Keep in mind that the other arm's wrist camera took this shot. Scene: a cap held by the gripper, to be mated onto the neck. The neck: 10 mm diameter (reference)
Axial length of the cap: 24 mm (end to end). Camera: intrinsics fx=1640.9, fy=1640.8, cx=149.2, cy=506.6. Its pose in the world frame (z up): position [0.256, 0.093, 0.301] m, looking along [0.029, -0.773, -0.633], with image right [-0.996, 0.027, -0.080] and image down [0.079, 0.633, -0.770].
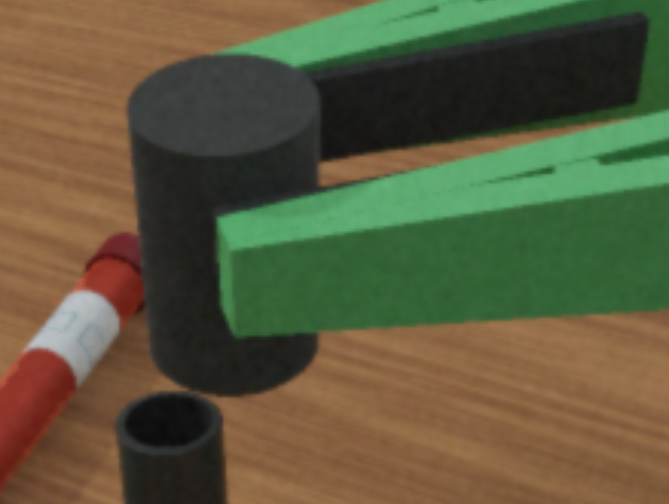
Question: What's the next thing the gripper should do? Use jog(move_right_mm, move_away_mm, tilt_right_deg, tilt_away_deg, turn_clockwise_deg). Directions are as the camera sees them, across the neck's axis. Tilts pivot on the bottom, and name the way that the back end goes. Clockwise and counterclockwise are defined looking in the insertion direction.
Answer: jog(-6.4, -0.5, 0, 5, 0)
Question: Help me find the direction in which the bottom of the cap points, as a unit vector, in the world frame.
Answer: [0.00, -0.10, -1.00]
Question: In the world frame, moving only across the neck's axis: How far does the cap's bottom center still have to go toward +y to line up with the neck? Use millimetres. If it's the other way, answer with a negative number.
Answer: 0
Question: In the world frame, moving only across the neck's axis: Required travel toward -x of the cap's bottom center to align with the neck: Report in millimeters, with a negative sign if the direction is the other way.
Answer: -6
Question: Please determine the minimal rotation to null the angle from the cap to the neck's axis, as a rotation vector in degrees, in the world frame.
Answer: [5, 0, 0]
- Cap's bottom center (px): [233, 343]
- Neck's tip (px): [168, 420]
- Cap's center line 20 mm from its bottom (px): [224, 151]
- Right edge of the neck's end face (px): [222, 416]
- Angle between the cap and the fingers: 90 degrees
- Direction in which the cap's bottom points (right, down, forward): [0.07, 0.71, 0.70]
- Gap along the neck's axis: 8 mm
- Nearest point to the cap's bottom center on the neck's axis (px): [162, 351]
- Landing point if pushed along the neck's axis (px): [237, 412]
